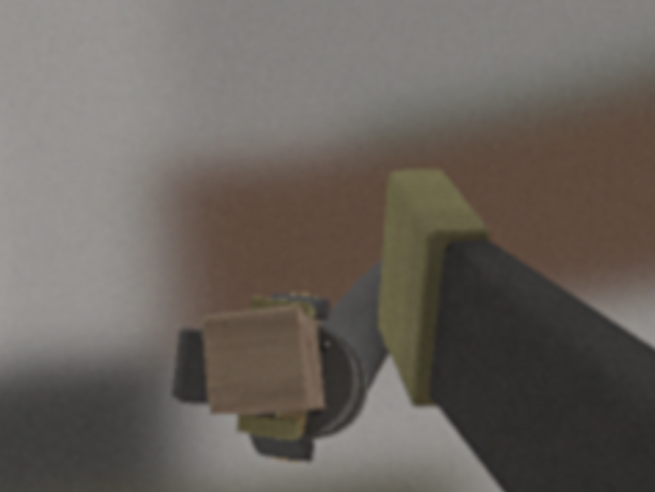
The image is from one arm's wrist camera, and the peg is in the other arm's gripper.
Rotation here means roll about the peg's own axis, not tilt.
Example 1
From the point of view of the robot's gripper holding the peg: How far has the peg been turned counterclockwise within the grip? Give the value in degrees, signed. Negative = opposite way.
-12
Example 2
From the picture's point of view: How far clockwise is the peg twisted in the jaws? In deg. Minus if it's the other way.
-12
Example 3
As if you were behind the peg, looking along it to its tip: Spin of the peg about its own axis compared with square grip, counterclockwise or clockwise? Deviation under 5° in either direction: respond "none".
clockwise
